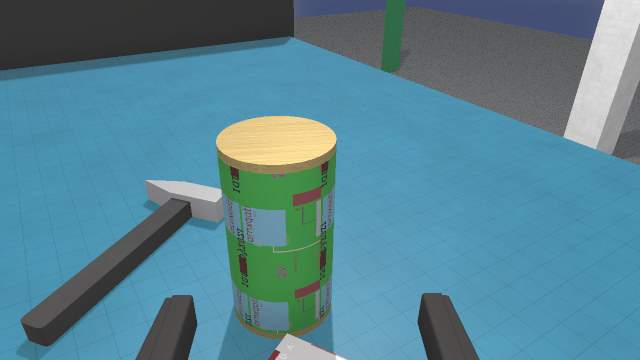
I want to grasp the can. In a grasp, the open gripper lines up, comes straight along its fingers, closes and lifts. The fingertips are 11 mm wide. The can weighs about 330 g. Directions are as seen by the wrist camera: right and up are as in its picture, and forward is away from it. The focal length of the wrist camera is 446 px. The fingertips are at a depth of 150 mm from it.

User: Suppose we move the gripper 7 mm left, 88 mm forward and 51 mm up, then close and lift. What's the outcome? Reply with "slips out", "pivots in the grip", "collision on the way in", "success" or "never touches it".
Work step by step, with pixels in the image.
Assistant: Open fingertips: (228, 164) and (369, 164)
Their height above the table: 113 mm
Way in: a finger hits the can at (227, 179).
Answer: collision on the way in
